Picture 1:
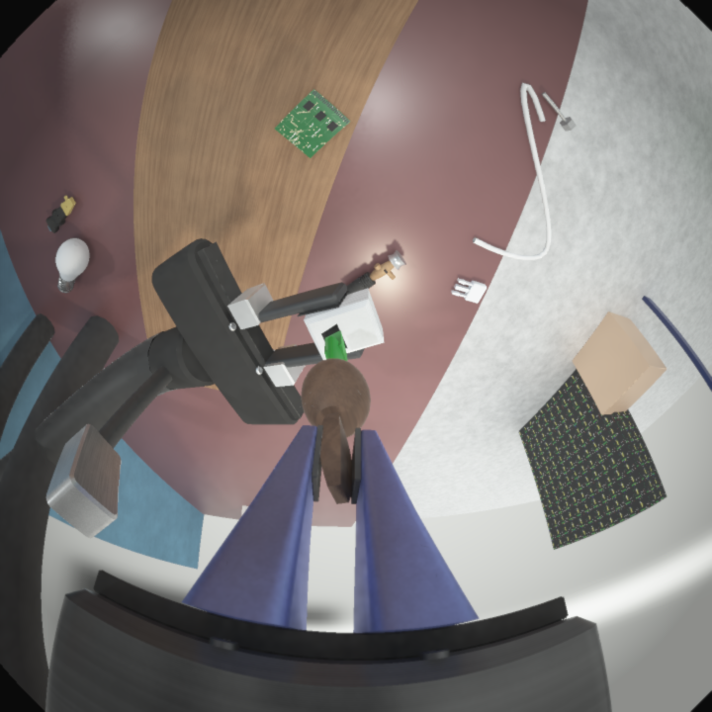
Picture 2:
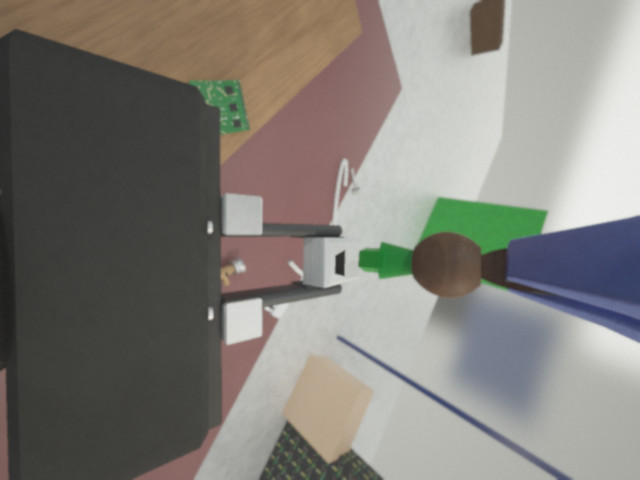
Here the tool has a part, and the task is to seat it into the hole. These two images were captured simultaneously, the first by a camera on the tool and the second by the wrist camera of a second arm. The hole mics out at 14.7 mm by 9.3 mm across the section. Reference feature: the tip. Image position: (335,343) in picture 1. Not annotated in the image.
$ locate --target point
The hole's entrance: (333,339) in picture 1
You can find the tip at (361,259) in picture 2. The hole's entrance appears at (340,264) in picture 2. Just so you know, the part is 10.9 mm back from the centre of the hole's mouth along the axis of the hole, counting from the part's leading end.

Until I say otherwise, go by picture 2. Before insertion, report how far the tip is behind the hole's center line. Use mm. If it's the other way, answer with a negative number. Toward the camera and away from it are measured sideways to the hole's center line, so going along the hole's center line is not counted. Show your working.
Picture 2: tip at (361,259), hole at (340,264)
Picture 1: tip at (335,343), hole at (333,339)
Let g be the gap along the axis, d the offset away from picture 2's camera, and s the offset downward in picture 2
s ≈ -3.5 mm
In picture 2 it looks 10.6 mm out along the axis: 0.82 g + 0.57 d + 0.01 s = 10.6
In picture 1 it looks 1.3 mm across the axis (right is positive): 0.92 d + 0.4 s = 1.3
Solving: g = 10.9 mm, d = 2.9 mm
=> 2.9
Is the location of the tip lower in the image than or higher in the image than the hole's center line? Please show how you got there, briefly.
Tip at (361,259), hole at (340,264)
Gap along the axis ≈ 10.9 mm
Pushed straight in, it lands at (343,257)
Its miss has a component of 6.5 px toward the top of the picture
Scale that way ≈ 1.87 px/mm
Offset = 6.5 / 1.87 = 3.5 mm
=> Higher
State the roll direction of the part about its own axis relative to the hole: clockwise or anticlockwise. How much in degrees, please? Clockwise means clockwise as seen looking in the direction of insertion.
9° clockwise
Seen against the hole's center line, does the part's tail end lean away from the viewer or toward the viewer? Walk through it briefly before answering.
If it were straight, the part would be seen about 60° from end-on
It's seen about 65° from end-on
Its tail end leans 65 - 60 = 5° away from the viewer, so its tip points toward the viewer
=> Away
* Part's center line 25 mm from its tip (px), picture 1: (335,375)
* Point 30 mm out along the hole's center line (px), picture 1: (327,376)
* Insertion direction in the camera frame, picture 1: [0.00, -0.57, 0.82]
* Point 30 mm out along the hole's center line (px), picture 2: (394,269)
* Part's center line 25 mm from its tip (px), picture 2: (412,262)
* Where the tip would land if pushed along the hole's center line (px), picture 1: (337,332)
